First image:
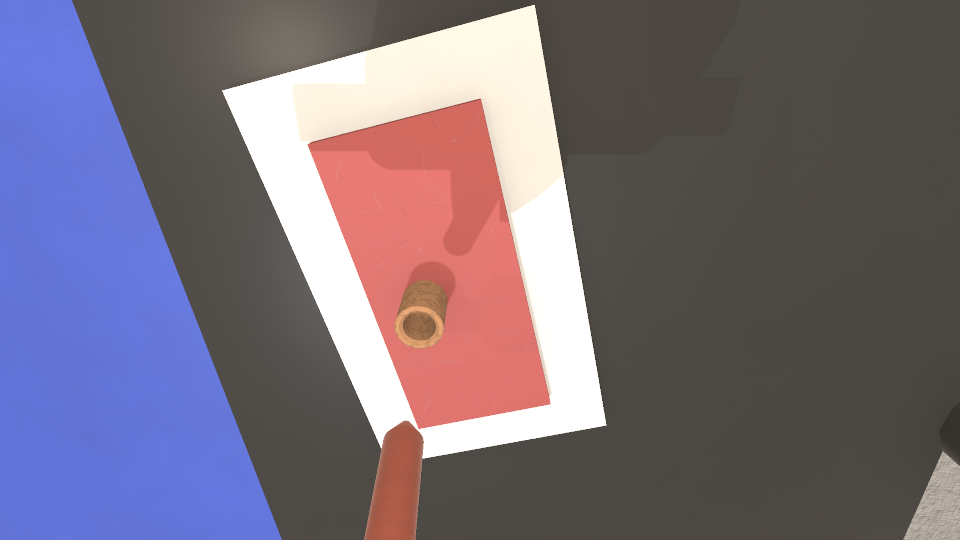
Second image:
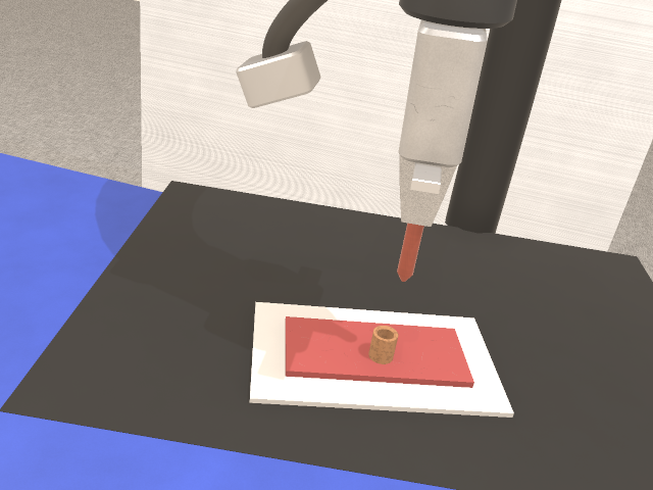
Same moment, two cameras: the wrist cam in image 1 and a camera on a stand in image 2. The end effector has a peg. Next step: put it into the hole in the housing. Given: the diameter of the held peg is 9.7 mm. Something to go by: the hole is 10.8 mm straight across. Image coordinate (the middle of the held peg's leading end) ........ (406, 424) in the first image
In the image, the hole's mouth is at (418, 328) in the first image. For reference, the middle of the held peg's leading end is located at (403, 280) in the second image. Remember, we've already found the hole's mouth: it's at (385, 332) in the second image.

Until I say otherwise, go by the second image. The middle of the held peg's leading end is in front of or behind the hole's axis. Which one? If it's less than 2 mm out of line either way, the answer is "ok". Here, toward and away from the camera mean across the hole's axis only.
ok
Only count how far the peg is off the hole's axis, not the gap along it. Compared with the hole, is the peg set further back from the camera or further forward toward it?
Further back
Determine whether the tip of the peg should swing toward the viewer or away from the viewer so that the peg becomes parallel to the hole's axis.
away
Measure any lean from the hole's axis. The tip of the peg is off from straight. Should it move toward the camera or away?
away
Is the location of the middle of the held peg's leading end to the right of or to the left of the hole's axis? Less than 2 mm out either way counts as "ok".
right
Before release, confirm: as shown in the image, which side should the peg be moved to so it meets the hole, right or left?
Left
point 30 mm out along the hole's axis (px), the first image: (405, 388)
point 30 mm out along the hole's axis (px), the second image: (394, 294)
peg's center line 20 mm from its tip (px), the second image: (409, 252)
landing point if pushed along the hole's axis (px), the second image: (391, 332)
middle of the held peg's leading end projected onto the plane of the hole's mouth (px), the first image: (423, 337)
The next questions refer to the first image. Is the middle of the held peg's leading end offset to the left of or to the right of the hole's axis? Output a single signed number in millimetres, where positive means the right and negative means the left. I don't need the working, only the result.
1.9
